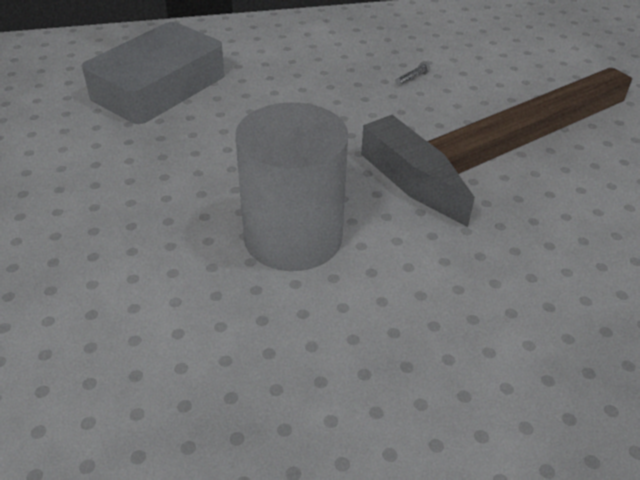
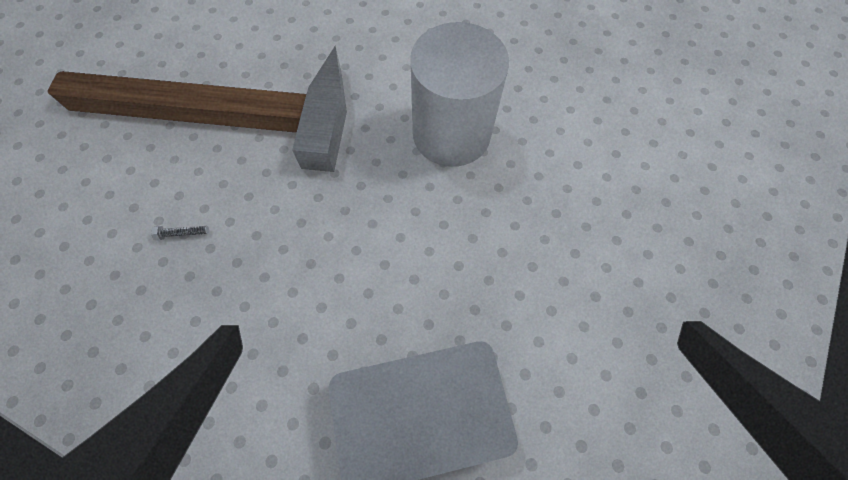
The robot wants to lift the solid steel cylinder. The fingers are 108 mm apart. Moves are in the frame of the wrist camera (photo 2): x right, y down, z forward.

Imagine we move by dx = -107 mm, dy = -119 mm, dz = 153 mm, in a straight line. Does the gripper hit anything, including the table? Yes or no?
No

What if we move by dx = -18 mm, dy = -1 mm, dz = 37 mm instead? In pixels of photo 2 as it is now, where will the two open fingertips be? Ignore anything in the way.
(231, 309) and (559, 307)

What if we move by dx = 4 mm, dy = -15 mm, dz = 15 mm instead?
(276, 272) and (661, 269)

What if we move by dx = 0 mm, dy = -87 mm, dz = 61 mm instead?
(307, 75) and (587, 74)

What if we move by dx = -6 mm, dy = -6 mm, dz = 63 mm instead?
(293, 285) and (570, 283)
